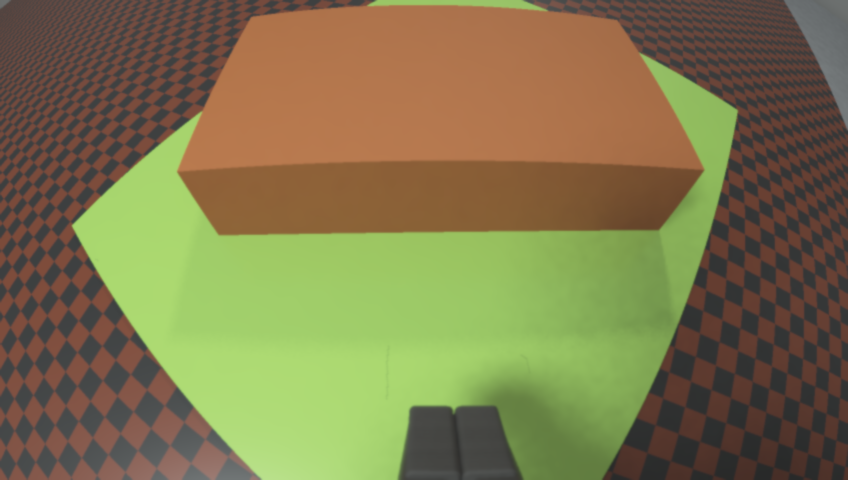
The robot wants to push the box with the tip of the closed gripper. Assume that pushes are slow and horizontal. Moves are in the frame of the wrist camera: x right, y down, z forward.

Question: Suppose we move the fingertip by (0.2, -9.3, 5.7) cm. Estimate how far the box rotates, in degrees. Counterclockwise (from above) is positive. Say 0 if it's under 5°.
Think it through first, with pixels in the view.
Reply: The push goes from (452, 429) to (446, 103).
In the view, it goes mostly up.
The center of mass is at (442, 102). Projected to the push's height, it's at (444, 76).
The push's line passes through the center of mass.
Pushing up, through the center of mass, slides it with almost no turn.
Answer: 0

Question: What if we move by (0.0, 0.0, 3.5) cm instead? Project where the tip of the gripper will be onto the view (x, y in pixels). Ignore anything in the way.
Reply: (445, 381)

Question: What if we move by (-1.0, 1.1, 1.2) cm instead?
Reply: (410, 446)

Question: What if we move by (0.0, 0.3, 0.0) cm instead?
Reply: (452, 441)

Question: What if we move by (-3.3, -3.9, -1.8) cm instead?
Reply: (276, 263)

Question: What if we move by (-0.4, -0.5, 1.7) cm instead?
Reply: (434, 387)

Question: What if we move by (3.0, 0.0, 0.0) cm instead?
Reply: (578, 421)
